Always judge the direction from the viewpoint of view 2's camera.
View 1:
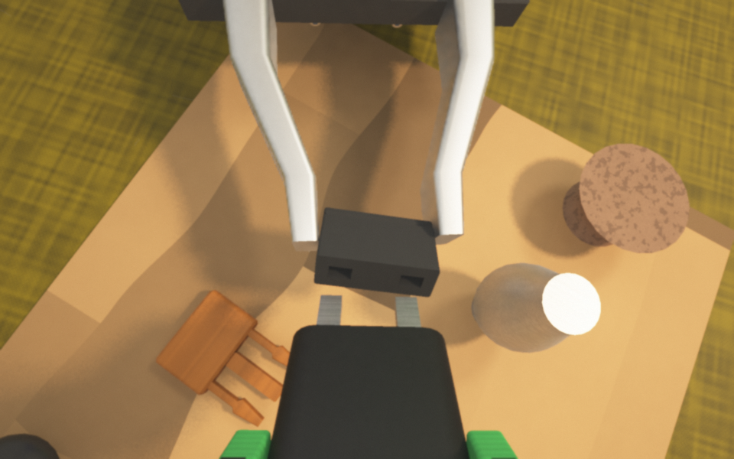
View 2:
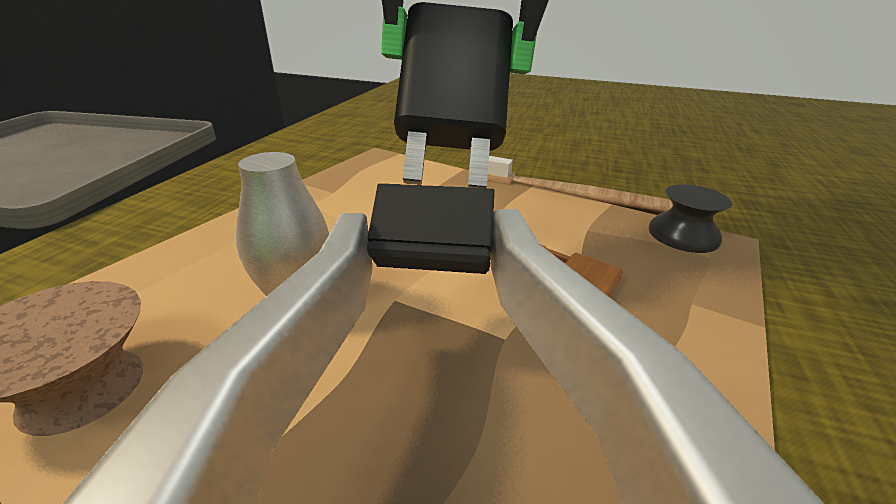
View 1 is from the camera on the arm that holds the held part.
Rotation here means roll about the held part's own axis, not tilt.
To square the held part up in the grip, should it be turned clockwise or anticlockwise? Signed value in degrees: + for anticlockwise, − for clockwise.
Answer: -2
